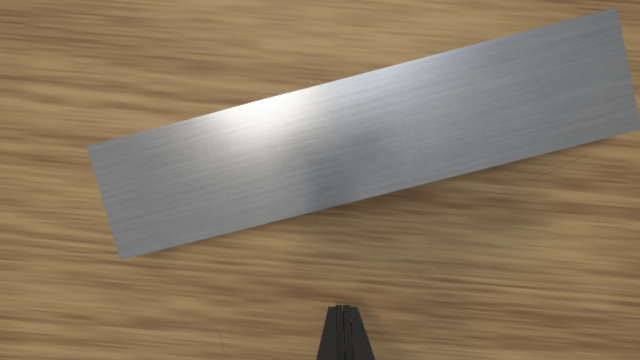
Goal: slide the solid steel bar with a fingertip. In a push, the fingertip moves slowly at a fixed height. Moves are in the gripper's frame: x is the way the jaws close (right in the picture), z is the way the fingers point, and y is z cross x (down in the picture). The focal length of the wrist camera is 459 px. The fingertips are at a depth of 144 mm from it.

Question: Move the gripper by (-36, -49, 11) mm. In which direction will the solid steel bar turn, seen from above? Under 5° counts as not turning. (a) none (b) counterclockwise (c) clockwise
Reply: c

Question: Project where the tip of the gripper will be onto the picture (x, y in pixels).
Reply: (225, 153)

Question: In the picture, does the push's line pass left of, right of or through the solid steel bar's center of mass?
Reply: Left of it
